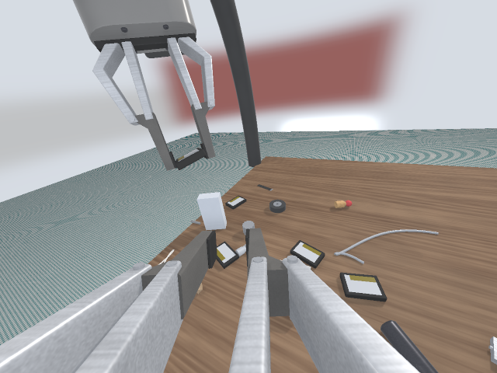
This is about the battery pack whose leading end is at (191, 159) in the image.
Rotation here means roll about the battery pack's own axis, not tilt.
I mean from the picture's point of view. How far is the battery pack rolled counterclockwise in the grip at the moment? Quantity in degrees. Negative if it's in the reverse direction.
+13

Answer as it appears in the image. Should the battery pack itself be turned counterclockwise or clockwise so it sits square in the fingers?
clockwise

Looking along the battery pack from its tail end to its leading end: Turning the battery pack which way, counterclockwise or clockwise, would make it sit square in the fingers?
counterclockwise

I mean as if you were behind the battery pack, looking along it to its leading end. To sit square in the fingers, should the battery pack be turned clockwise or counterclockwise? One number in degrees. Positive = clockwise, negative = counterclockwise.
-13

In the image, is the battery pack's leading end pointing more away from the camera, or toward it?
toward
